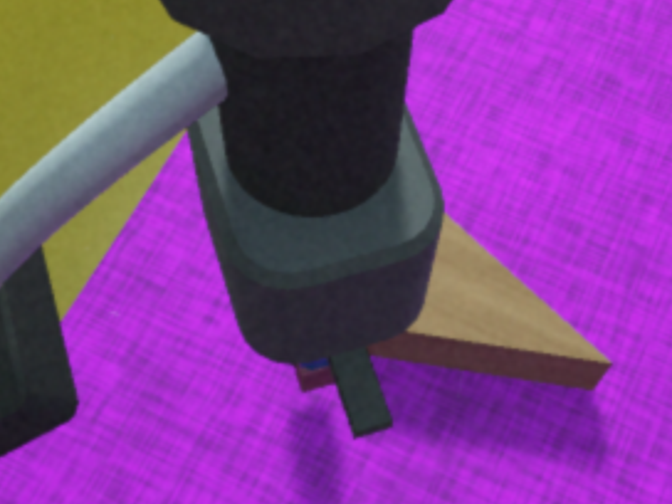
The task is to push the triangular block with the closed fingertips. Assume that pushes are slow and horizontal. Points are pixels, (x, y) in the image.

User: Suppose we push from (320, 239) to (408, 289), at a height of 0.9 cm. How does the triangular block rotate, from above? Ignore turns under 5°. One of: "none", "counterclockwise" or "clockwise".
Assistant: none
